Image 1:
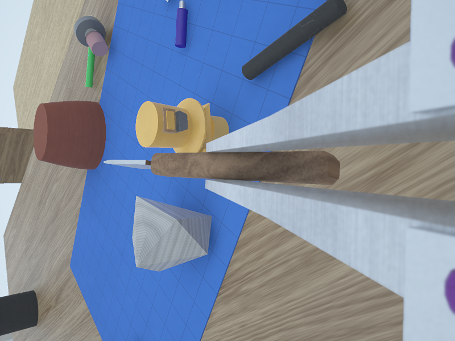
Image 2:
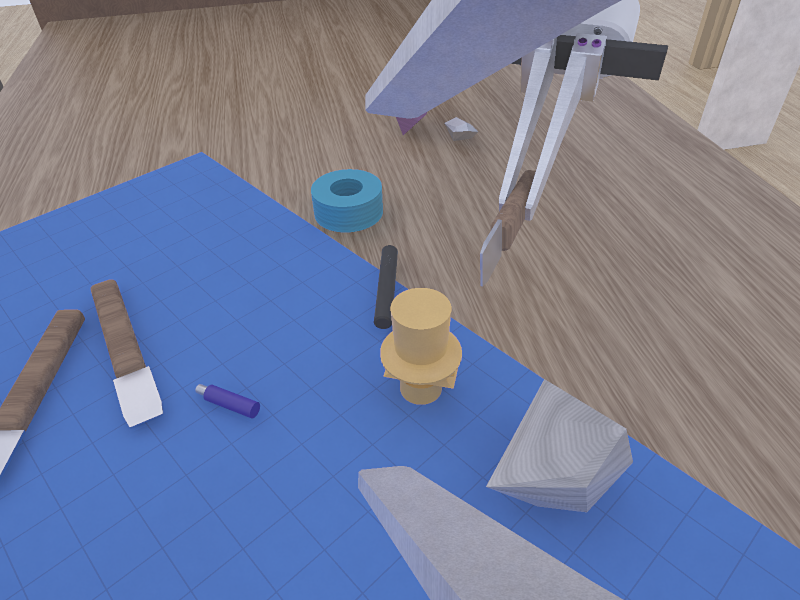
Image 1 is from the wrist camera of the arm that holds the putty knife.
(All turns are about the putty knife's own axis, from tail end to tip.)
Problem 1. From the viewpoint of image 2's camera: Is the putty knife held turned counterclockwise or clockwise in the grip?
Counterclockwise
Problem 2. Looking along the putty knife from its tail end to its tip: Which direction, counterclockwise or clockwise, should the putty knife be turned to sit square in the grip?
Counterclockwise
